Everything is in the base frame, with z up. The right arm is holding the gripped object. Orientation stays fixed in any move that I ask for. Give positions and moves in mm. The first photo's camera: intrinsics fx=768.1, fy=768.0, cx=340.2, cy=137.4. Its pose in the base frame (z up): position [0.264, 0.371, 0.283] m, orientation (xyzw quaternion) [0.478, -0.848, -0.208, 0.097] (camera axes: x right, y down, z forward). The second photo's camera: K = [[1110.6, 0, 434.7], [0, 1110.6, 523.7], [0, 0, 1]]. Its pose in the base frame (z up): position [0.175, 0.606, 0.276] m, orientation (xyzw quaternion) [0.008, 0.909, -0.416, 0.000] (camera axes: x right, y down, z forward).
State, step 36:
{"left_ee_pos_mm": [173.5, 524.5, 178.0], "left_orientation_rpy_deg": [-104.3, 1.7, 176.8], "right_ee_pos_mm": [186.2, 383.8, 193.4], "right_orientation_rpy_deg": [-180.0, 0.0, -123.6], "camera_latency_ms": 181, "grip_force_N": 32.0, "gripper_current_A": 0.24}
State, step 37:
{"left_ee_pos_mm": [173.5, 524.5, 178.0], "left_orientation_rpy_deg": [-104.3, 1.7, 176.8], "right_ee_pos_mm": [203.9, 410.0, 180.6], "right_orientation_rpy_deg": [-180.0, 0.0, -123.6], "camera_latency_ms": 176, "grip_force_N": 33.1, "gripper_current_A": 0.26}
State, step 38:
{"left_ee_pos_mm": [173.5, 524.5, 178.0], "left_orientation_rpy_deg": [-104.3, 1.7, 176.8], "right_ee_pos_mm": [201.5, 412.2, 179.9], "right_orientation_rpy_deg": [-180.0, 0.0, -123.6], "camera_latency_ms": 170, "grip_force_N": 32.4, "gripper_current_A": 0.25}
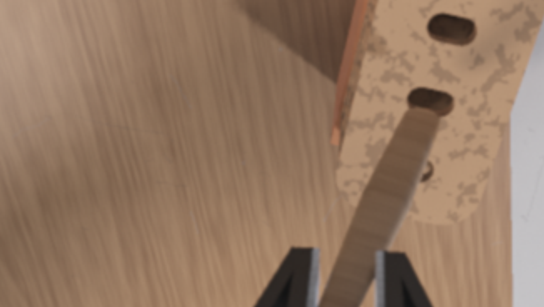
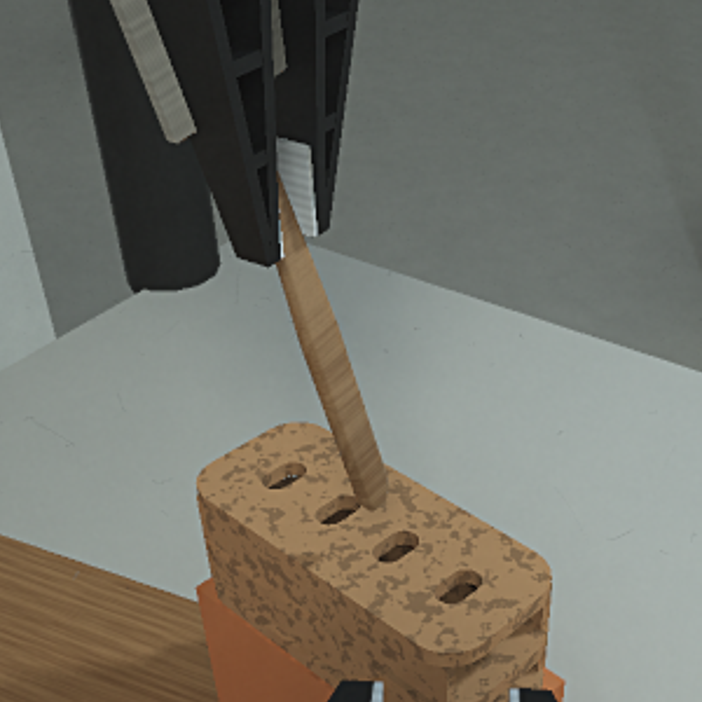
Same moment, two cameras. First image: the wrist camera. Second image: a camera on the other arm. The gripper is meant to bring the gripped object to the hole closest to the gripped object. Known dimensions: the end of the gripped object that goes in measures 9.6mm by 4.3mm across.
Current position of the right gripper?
[201.5, 412.2, 179.9]
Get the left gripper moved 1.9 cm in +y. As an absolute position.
[173.5, 543.5, 178.0]
